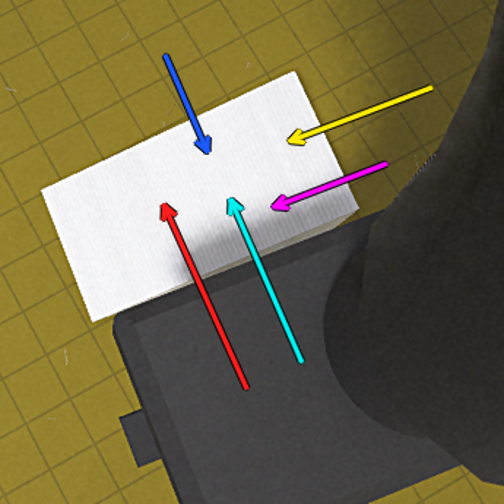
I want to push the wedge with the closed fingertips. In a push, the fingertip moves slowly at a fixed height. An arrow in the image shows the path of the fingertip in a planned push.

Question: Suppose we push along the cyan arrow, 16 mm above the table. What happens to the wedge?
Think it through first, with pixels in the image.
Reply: The push goes from [301, 361] to [231, 200].
In the image, it goes mostly up.
The center of mass is at [222, 191]. Projected to the push's height, it's at [225, 186].
The push's line passes through the center of mass.
Pushing up, through the center of mass, slides it with almost no turn.
Answer: It slides along with almost no turn.
